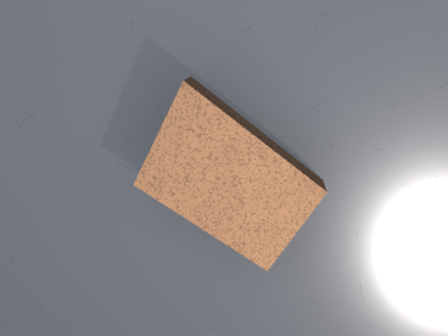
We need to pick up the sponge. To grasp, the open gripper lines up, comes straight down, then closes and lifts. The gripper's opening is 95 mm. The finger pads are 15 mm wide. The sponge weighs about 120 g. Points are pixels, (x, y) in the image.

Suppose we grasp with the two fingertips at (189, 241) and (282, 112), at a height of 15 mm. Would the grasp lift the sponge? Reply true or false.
true
